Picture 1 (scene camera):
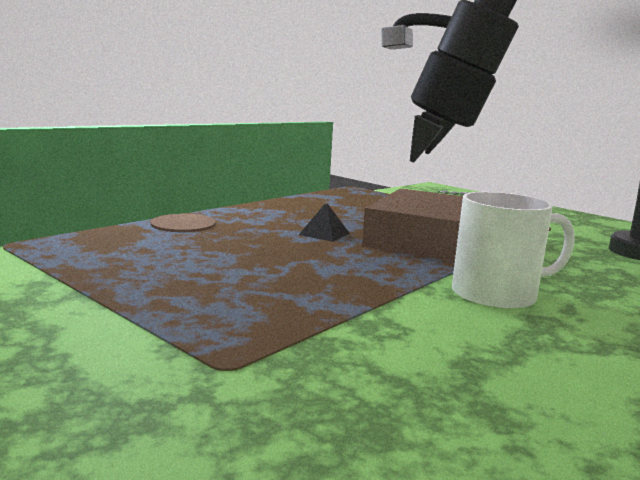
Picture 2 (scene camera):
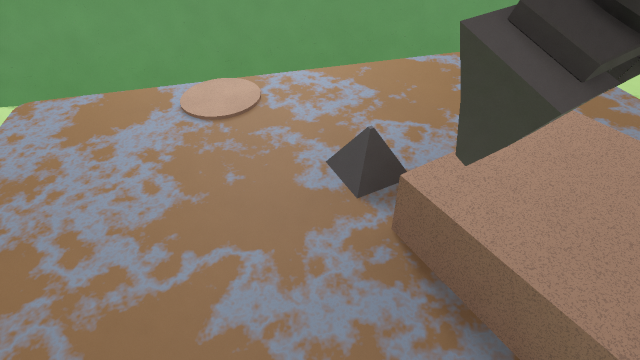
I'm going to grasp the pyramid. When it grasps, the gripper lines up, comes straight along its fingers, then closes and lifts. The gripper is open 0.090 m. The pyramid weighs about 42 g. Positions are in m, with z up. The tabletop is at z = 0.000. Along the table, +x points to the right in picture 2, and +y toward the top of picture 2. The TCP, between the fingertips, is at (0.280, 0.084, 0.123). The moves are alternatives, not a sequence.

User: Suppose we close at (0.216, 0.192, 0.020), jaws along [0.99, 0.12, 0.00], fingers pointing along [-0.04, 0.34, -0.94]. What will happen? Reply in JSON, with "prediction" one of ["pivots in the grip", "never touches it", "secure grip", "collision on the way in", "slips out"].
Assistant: {"prediction": "slips out"}

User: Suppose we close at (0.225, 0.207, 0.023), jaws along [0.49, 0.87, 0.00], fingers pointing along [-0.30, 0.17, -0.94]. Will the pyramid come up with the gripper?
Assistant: No.

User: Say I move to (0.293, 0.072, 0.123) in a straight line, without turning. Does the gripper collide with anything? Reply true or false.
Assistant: false
